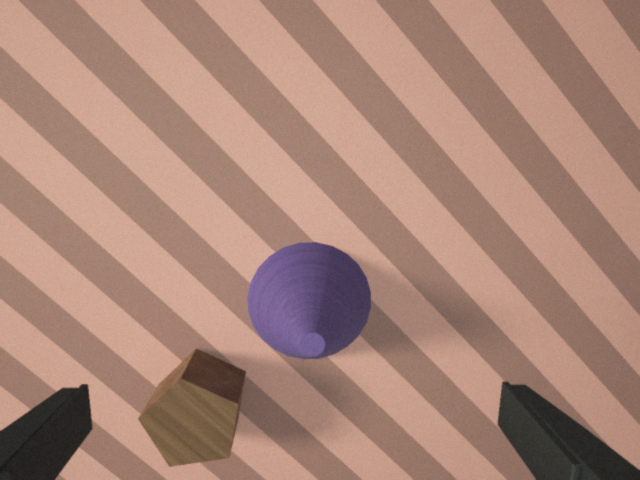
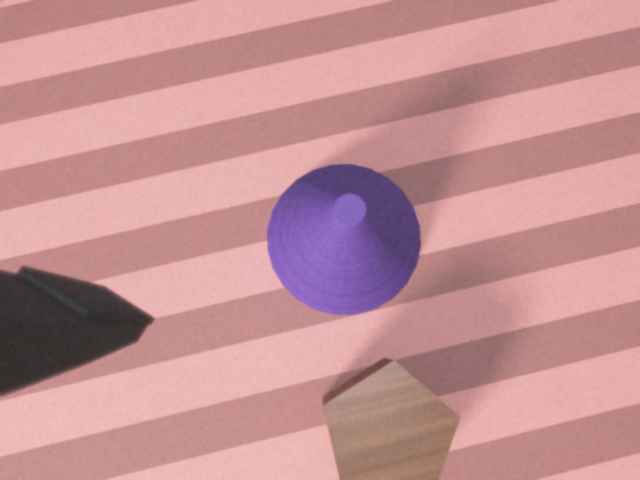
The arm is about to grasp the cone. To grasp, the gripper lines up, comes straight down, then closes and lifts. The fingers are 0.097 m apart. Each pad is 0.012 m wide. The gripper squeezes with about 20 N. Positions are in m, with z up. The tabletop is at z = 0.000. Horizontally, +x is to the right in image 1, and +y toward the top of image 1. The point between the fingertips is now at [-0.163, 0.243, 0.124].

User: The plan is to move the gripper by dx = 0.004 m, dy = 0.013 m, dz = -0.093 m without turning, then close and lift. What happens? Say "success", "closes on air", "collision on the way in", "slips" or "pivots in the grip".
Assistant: closes on air
